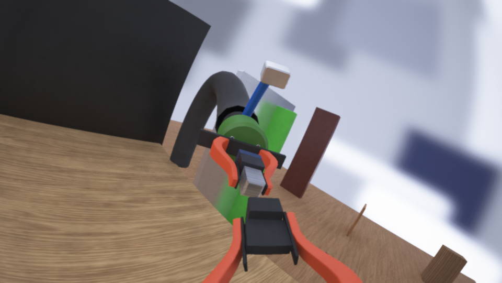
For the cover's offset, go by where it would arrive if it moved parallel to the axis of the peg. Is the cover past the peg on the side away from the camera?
Yes
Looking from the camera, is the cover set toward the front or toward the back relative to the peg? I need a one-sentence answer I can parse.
It is set toward the back.
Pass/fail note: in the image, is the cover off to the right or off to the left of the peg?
Off to the right
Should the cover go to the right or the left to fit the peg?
It should go to the left.
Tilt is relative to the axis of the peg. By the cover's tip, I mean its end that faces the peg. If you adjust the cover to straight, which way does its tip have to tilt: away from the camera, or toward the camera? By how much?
Toward the camera, 2 degrees
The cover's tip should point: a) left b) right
a
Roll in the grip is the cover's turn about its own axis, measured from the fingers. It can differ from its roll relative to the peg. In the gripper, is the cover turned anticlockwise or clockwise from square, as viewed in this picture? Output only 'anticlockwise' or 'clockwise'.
clockwise
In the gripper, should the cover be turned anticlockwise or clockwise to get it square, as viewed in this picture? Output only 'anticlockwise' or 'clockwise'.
anticlockwise
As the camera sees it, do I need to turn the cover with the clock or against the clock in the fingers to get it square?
against
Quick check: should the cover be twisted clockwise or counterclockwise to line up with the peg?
clockwise
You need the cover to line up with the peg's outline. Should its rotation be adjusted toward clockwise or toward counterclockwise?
It should be adjusted toward clockwise.
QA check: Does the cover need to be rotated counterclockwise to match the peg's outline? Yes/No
No
